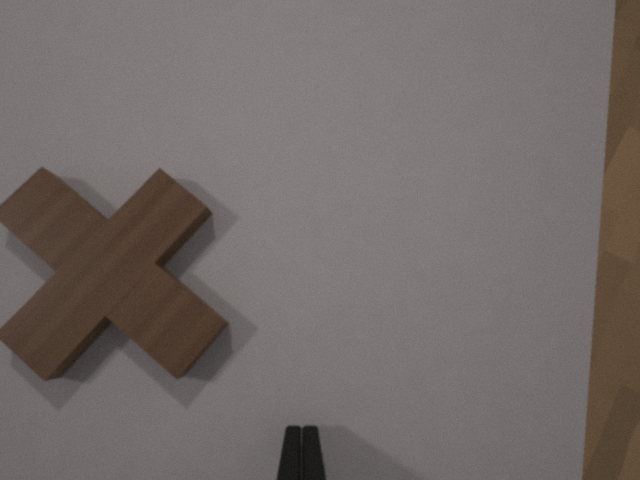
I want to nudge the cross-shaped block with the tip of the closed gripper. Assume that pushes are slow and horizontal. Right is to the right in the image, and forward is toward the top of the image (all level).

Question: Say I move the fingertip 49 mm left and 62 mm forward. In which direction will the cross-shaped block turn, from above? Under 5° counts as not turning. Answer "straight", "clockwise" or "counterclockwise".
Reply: counterclockwise

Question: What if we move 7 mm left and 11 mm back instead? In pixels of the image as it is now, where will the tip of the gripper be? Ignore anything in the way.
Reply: (283, 468)

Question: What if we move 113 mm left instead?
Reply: (0, 440)

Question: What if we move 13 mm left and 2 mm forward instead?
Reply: (268, 430)
